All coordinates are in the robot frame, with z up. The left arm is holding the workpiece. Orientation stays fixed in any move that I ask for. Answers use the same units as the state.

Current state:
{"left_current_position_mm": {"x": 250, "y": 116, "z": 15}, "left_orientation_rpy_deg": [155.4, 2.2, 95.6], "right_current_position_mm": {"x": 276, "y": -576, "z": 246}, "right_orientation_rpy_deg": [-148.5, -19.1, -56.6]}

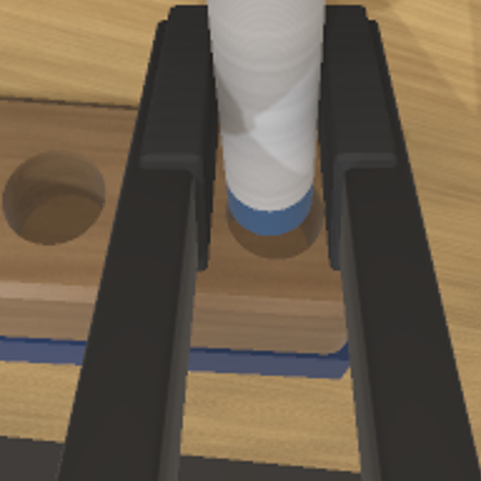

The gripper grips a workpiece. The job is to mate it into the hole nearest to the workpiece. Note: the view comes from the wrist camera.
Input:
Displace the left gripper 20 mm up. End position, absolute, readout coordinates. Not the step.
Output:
{"x": 250, "y": 116, "z": 35}
